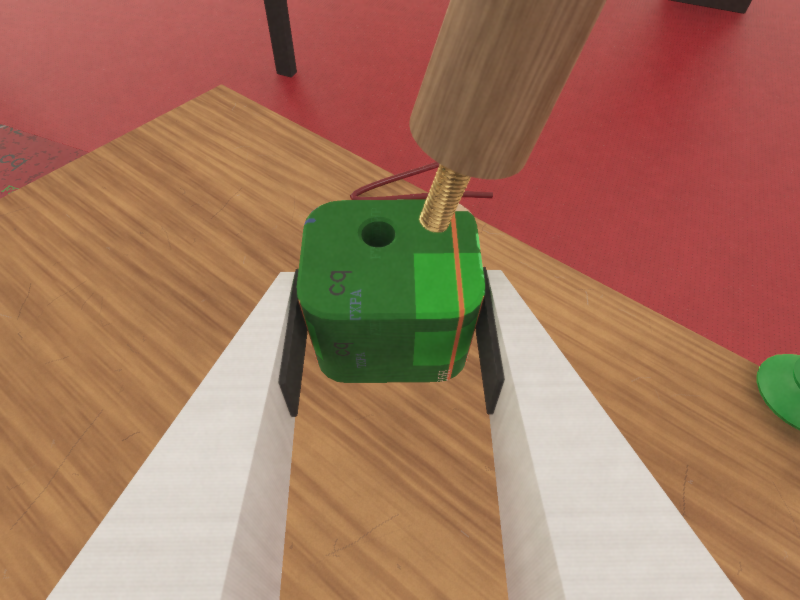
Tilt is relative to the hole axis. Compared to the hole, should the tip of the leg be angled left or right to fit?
Right.
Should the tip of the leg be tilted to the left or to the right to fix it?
The tip should be tilted to the right.
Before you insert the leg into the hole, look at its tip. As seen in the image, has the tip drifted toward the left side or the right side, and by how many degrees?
The left side, 14 degrees
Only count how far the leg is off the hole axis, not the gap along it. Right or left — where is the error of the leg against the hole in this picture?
Right
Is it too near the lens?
Yes
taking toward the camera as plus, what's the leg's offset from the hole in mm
+3.2 mm
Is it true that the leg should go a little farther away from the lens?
Yes
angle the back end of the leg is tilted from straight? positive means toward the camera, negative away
-4°
